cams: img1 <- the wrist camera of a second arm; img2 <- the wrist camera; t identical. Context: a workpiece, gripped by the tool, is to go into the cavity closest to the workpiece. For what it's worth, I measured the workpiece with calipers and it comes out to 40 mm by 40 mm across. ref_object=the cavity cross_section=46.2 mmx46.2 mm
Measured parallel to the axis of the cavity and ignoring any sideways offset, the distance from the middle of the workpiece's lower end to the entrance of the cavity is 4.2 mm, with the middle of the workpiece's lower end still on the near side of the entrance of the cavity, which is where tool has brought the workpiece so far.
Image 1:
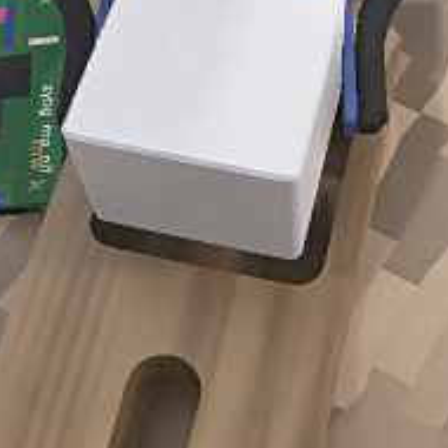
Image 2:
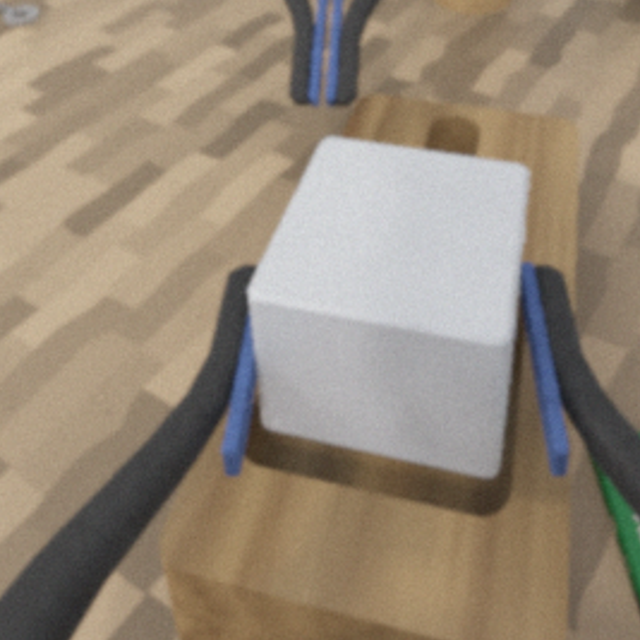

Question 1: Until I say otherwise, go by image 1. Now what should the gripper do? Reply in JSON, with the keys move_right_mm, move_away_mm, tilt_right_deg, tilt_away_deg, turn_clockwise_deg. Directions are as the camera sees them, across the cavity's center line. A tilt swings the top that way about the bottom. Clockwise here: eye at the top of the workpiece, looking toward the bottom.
{"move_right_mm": 1.0, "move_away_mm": -0.2, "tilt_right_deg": 0, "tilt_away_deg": 0, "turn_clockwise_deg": 0}
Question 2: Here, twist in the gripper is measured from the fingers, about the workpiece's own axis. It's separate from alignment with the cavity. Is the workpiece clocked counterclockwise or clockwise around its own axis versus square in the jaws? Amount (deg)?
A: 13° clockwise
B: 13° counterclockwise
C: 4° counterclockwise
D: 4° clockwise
A
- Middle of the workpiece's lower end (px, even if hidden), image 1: [221, 150]
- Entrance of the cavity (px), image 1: [227, 161]
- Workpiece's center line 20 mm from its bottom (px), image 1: [212, 92]
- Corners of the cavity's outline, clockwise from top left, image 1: [151, 49], [363, 86], [318, 290], [82, 241]
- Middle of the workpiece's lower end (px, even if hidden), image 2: [401, 351]
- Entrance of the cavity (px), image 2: [395, 367]
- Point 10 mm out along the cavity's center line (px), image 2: [395, 328]
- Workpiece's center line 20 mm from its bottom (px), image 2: [401, 270]
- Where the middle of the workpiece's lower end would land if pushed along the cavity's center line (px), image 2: [400, 367]
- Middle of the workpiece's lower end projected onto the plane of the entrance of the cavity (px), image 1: [223, 160]
